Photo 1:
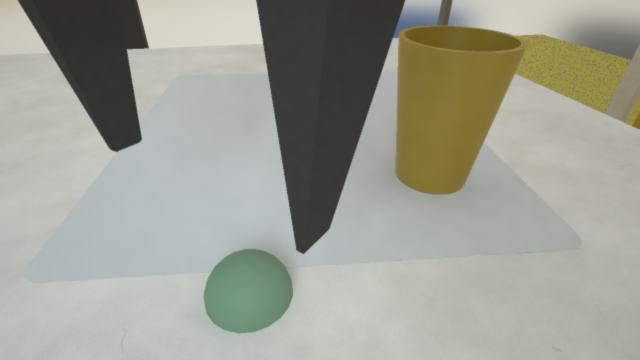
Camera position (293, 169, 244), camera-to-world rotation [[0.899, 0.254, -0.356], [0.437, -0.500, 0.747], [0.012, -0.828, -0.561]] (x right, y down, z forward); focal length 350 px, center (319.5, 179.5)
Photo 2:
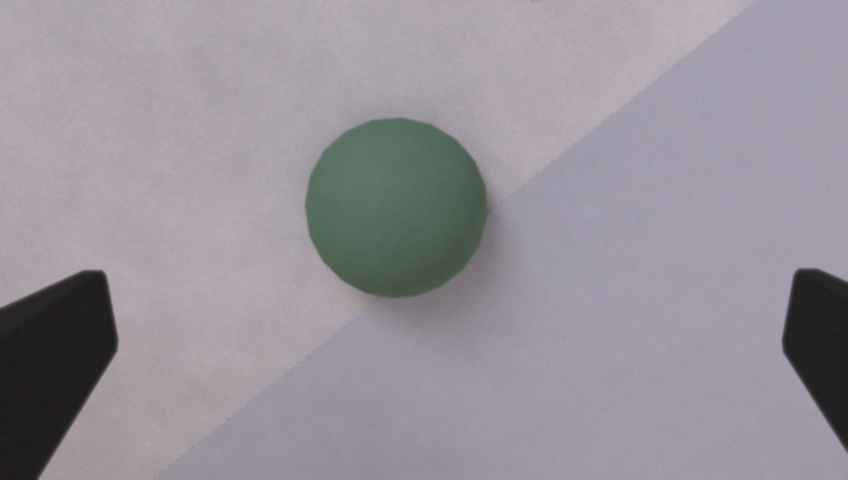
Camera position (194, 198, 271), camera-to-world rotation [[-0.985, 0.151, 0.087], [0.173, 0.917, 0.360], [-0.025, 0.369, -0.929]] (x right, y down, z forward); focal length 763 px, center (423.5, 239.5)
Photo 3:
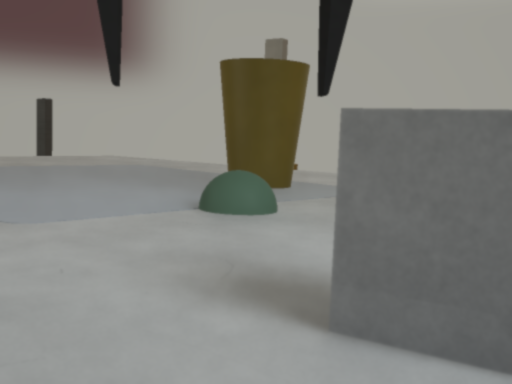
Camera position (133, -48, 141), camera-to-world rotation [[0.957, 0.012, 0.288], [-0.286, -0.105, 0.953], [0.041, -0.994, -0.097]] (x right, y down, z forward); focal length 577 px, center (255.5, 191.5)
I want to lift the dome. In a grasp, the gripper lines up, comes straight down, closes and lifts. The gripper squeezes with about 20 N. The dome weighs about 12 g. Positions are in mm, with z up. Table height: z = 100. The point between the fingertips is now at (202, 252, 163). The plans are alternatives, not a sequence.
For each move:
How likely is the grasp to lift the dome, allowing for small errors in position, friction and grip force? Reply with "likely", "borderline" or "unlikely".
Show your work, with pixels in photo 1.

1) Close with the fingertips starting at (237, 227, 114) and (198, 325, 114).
Open fingertips: (251, 344) and (290, 187)
Their height above the table: 14 mm
Way in: clear.
The fingers overlap it by 7 mm from their tips.
They meet a corner or a slope.
That's too steep for friction to hold.
Answer: unlikely

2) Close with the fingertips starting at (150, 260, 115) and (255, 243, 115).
Open fingertips: (154, 224) and (310, 326)
Their height above the table: 15 mm
Way in: clear.
The fingers overlap it by 6 mm from their tips.
They meet a corner or a slope.
That's too steep for friction to hold.
Answer: unlikely
